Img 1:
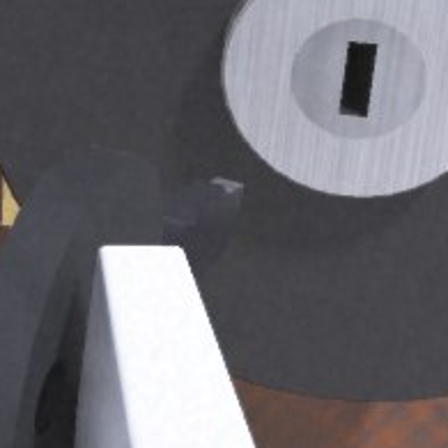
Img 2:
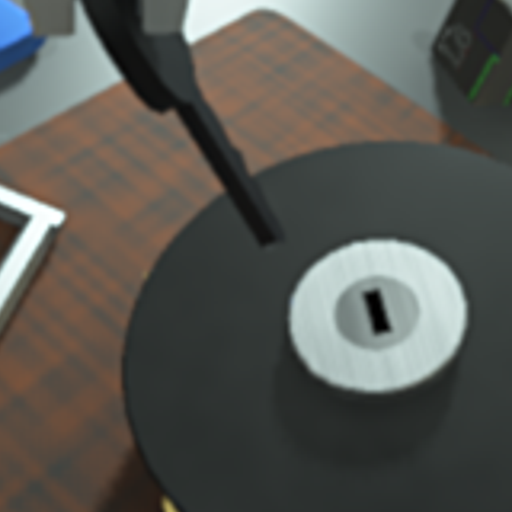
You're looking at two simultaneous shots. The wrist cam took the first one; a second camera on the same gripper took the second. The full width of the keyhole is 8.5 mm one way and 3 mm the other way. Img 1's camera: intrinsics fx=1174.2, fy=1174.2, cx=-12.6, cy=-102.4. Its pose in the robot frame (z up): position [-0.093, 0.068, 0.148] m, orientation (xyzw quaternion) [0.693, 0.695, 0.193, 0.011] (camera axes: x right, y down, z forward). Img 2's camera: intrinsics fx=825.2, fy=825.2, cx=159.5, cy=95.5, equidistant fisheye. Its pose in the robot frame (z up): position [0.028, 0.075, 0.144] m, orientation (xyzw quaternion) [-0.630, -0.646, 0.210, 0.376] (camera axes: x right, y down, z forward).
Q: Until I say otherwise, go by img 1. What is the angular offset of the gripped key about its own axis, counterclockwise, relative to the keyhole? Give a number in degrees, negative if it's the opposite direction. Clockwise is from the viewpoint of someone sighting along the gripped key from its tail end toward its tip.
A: -2

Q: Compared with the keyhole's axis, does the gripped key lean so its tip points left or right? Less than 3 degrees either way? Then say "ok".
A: Right

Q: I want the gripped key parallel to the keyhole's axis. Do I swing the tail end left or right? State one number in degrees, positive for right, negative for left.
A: 12

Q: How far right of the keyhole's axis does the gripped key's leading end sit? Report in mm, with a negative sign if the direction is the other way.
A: -13.1

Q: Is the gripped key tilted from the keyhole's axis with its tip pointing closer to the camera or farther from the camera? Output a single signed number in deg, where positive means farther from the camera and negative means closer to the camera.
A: 16

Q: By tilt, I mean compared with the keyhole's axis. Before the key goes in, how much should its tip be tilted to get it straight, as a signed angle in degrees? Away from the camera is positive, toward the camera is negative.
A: -16°
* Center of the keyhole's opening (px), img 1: (357,79)
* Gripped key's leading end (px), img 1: (228,193)
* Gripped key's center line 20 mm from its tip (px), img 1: (159,258)
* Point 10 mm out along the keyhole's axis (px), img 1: (367,121)
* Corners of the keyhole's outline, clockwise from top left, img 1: (348,40), (377,44), (367,117), (338,113)
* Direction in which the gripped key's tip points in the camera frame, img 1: [0.44, -0.01, 0.90]
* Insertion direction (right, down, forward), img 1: [0.20, -0.27, 0.94]
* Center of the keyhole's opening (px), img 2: (376,311)
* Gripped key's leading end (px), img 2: (277,240)
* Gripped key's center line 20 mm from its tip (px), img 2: (207,128)
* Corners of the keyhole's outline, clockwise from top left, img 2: (361,292), (379,288), (392,331), (373,336)
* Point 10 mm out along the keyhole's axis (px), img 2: (374,277)
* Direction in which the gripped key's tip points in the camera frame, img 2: [0.49, 0.77, 0.42]
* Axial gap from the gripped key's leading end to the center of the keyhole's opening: 25.8 mm
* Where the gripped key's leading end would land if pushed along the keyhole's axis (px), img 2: (297,336)
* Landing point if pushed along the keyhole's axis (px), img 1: (231,74)

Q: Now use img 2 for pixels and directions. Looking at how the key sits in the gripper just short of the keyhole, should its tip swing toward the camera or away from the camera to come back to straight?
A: Its tip should swing 12° away from the camera.

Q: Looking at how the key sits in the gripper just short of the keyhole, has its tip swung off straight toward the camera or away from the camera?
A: Its tip has swung 12° toward the camera.
